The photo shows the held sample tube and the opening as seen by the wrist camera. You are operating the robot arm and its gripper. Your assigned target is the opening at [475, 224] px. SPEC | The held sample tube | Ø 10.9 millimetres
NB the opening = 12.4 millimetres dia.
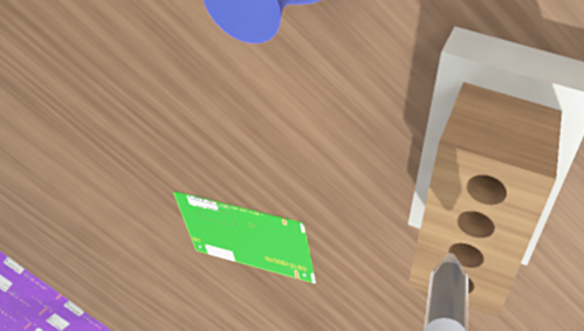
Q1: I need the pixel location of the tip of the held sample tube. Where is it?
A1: (450,256)

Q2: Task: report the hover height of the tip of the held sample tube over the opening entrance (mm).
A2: 11 mm

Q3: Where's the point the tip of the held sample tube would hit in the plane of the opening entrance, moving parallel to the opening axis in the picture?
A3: (459,227)

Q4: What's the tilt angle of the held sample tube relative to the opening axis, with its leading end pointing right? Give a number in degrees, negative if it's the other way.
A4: -8

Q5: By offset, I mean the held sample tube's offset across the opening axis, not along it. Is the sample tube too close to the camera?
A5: No.

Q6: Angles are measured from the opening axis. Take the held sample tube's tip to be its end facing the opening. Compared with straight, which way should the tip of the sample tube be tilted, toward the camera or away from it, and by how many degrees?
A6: Toward the camera, 19°
